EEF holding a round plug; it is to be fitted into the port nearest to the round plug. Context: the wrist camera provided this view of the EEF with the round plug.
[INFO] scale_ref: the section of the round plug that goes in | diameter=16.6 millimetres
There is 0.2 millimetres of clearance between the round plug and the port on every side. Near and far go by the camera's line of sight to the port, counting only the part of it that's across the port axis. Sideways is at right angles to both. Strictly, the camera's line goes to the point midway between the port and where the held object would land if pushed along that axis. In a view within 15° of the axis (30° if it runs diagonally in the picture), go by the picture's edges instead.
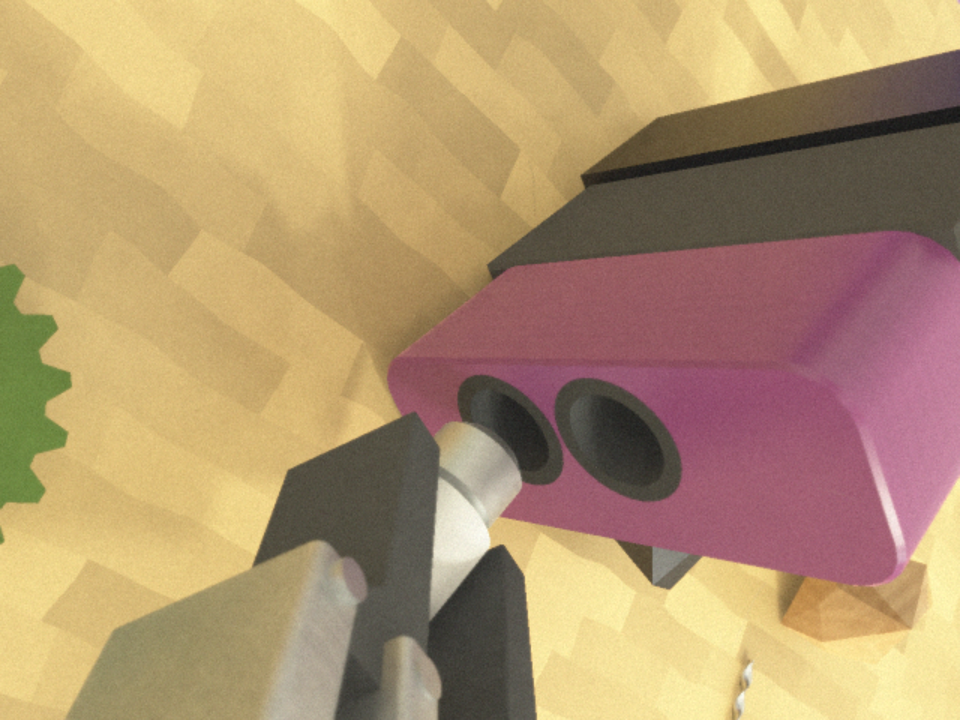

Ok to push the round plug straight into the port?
Not yet. Swing the round plug's rear end 5° up in the image and 3° closer to the camera, pivoting on its tip. Then slide it straight in.
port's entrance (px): (508, 431)
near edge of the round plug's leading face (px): (501, 438)
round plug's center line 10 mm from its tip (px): (453, 490)
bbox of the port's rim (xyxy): [470, 389, 548, 471]
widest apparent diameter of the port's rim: 100 px
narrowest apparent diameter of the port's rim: 53 px
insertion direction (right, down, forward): [0.64, -0.54, 0.55]
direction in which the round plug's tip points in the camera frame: [0.59, -0.63, 0.50]
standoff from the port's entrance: 5.2 mm
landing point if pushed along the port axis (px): (508, 431)
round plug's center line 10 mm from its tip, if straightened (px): (450, 485)
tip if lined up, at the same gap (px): (489, 449)
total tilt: 6°
